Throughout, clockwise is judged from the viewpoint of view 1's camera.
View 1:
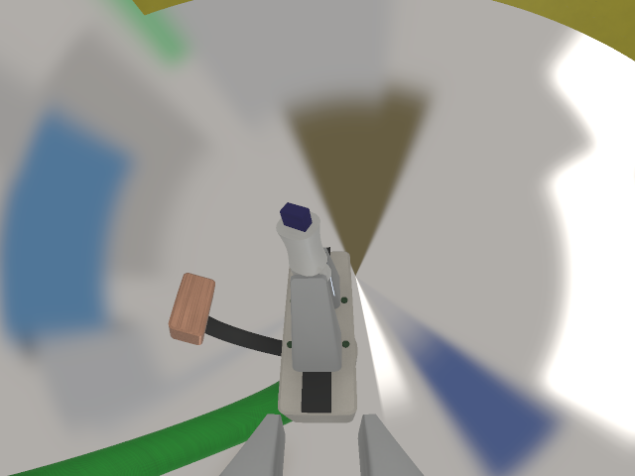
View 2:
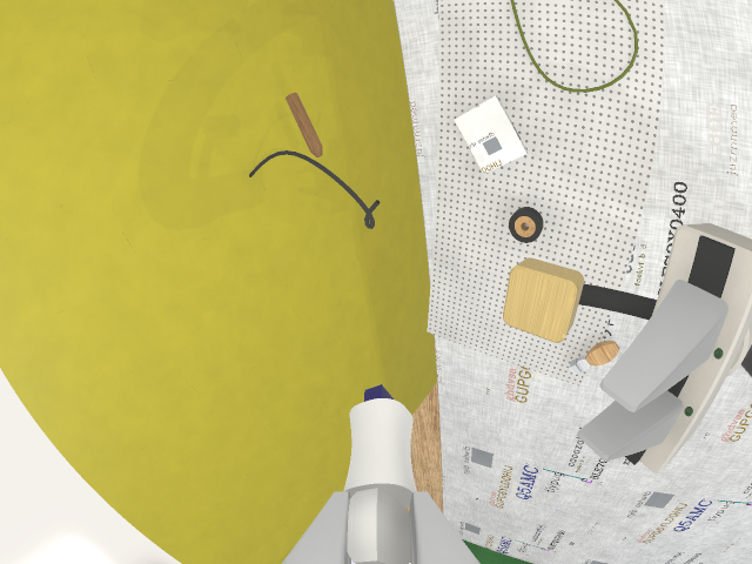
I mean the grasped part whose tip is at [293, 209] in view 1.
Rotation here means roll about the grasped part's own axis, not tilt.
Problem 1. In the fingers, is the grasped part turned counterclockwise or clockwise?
clockwise
